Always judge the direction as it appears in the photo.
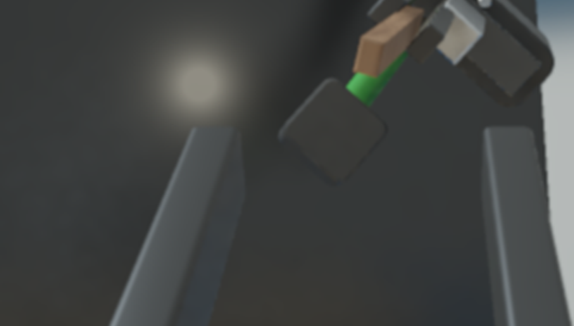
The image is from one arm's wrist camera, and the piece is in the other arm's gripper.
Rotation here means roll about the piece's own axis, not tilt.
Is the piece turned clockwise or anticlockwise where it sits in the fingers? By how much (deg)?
Anticlockwise, 28.5°
